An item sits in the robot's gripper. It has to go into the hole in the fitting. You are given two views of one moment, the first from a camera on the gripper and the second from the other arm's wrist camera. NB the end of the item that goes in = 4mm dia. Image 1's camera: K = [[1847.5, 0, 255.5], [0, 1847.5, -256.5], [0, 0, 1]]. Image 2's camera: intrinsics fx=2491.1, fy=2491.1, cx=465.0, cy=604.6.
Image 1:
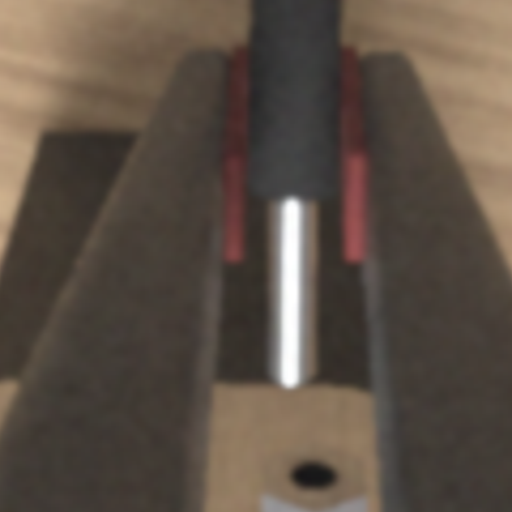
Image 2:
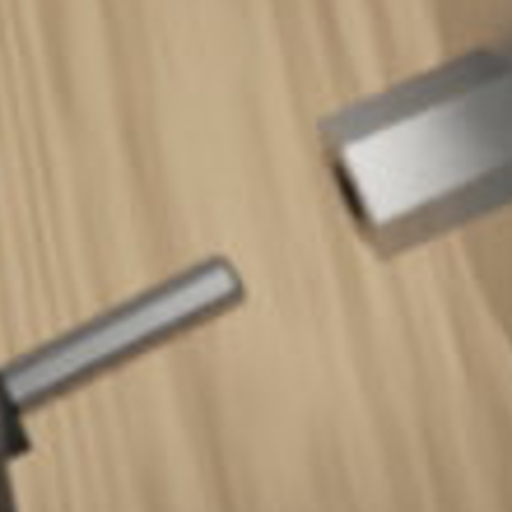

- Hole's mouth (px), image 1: [313, 476]
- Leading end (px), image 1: [291, 379]
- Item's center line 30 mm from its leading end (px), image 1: [295, 54]
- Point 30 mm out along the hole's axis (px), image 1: [316, 173]
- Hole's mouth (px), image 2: [349, 192]
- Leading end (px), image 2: [237, 274]
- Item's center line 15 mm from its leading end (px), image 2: [43, 376]
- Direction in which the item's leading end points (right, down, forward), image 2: [0.88, -0.47, 0.06]
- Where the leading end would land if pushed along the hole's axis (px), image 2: [363, 216]
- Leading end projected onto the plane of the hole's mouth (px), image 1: [290, 474]
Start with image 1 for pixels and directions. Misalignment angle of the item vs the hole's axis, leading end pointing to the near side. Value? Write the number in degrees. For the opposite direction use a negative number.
6
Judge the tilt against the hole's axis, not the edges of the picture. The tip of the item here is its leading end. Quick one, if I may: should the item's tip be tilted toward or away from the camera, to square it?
Away
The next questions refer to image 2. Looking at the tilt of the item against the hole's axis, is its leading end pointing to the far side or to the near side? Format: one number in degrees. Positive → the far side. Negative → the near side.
-6
